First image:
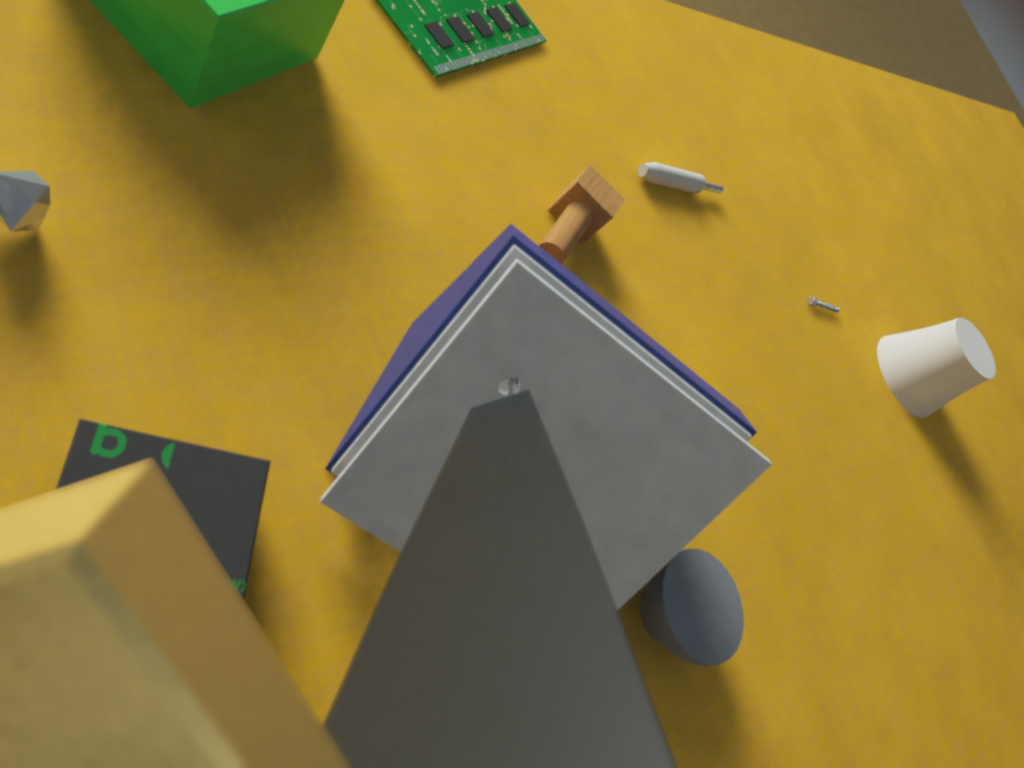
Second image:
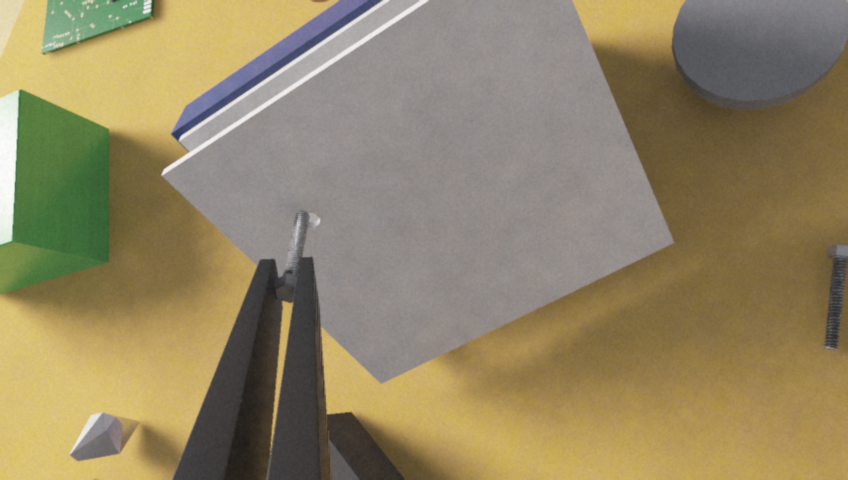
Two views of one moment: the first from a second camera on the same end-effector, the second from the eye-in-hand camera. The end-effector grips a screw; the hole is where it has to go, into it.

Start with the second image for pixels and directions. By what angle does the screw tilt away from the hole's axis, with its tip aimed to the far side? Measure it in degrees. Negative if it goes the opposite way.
-3
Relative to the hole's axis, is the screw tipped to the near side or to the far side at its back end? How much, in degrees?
far side, 3°
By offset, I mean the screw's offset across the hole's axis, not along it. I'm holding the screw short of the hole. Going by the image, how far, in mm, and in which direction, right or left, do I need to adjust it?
1.8 mm, right
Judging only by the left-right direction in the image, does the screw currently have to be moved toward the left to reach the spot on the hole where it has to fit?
No
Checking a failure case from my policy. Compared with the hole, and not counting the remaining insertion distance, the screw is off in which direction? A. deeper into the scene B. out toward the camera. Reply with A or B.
B
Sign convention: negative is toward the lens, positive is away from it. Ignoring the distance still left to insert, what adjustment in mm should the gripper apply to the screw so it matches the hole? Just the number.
2.4
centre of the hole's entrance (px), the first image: [505, 388]
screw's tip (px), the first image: [515, 382]
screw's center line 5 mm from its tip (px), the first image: [514, 390]
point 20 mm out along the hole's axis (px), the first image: [508, 425]
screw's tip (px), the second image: [302, 215]
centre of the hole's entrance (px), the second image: [310, 221]
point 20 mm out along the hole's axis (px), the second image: [304, 280]
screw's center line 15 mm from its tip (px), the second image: [293, 261]
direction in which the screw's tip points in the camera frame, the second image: [-0.05, -0.63, 0.77]
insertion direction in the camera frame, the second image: [-0.10, -0.60, 0.79]
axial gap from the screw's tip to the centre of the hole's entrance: 1.8 mm
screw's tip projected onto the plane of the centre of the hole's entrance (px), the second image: [303, 211]
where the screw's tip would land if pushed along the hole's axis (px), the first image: [514, 379]
